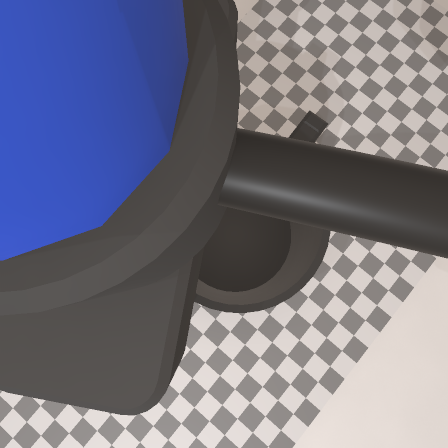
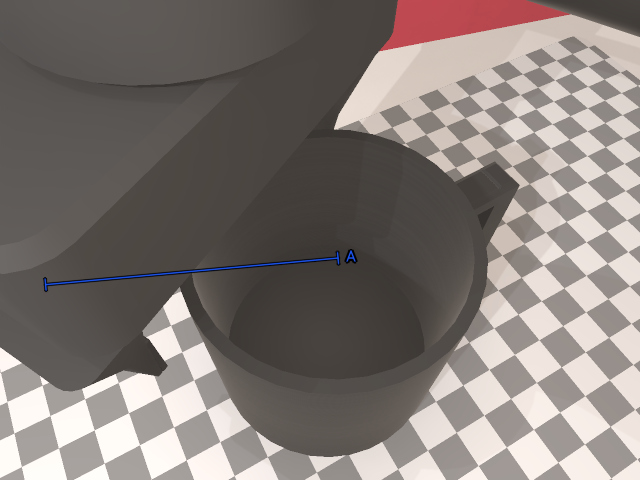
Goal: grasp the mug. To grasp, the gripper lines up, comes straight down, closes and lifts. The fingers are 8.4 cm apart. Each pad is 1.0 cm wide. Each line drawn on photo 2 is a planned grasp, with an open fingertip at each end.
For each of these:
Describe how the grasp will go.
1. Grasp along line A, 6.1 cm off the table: It's held firmly, and lifts cleanly.
